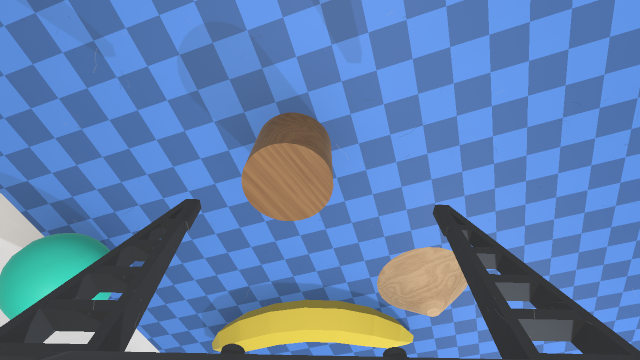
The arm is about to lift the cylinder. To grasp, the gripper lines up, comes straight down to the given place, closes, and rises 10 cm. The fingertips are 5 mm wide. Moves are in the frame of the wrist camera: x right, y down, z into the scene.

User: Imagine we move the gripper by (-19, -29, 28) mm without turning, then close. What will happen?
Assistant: It's held firmly, and lifts cleanly.
